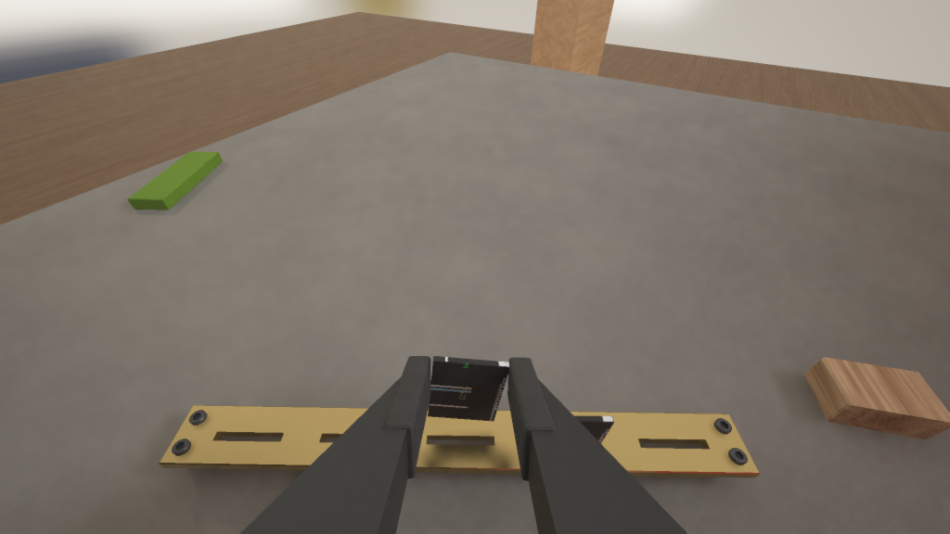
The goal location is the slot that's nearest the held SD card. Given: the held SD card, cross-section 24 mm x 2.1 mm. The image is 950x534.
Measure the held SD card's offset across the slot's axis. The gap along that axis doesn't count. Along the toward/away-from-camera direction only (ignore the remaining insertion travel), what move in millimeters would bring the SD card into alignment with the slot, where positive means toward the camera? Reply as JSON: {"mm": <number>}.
{"mm": 4.6}
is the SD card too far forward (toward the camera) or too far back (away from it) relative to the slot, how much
too far back, 4.6 mm
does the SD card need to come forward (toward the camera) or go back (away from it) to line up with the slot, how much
forward, 4.6 mm
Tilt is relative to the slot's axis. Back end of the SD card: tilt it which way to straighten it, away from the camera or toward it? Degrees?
Toward the camera, 4.8°
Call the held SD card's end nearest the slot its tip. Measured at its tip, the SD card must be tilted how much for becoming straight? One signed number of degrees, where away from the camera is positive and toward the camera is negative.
+4.8°
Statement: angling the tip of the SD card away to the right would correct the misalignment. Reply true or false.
true
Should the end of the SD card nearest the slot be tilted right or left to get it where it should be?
right
